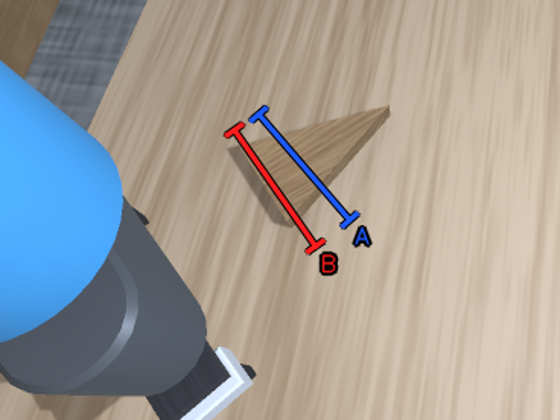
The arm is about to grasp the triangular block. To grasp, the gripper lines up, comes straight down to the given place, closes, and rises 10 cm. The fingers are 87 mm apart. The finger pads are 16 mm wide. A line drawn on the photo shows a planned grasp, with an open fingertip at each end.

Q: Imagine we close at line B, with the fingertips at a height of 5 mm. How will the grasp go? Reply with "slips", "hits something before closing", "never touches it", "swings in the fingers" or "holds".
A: holds
